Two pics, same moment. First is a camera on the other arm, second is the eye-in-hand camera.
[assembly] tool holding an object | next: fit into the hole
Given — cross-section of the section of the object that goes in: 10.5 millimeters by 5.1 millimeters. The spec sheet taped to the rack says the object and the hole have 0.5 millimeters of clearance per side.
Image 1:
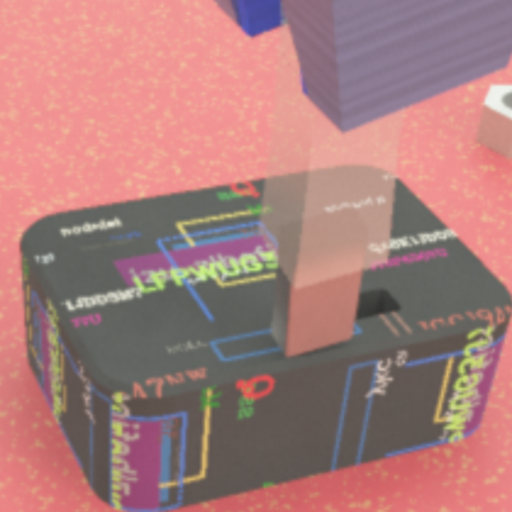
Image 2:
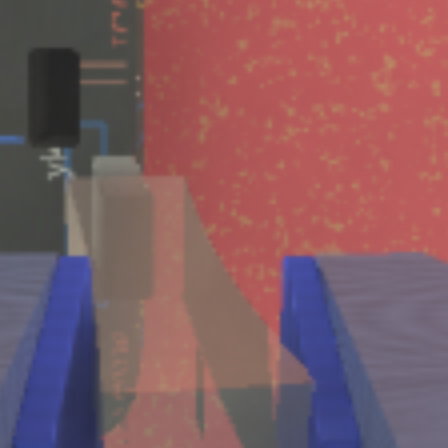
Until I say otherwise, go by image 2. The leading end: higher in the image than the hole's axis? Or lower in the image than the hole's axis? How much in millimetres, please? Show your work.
Leading end at (112, 200), hole at (53, 98)
Gap along the axis ≈ 1.9 mm
Pushed straight in, it lands at (114, 197)
Its miss has a component of 98.8 px toward the bottom of the picture
Scale that way ≈ 8.59 px/mm
Offset = 98.8 / 8.59 = 11.5 mm
Answer: lower, 11.5 mm
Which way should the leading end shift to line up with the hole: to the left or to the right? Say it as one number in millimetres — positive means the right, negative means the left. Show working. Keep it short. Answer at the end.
Leading end at (112, 200), hole at (53, 98)
Gap along the axis ≈ 1.9 mm
Pushed straight in, it lands at (114, 197)
Its miss has a component of 59.9 px to the right
Scale that way ≈ 8.58 px/mm
Offset = 59.9 / 8.58 = 7.0 mm
Answer: -7.0
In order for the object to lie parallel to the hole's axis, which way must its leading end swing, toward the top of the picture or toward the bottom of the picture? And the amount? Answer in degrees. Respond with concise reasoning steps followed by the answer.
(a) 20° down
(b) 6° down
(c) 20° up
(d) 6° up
Leading end at (112, 200)
50 mm back along its center line: (170, 376)
If it were straight, that would be at (62, 304)
The difference has a component of 74.8 px toward the bottom of the picture
At about 13.84 px/mm, that's 74.8 / 13.84 = 5.4 mm
Its tail end leans asin(5.4 / 50) = 6° that way, so its leading end points toward the top of the picture
Answer: b
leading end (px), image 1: (311, 336)
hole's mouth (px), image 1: (359, 305)
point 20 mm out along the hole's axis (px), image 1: (381, 179)
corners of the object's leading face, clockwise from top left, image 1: (272, 334), (336, 314), (351, 338), (286, 357)
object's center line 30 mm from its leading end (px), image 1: (332, 155)
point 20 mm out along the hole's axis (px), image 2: (28, 108)
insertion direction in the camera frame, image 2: [0.00, -0.01, 1.00]
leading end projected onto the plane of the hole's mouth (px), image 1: (310, 347)
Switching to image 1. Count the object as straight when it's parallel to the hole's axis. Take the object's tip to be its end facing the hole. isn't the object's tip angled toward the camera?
no
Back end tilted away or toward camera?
toward
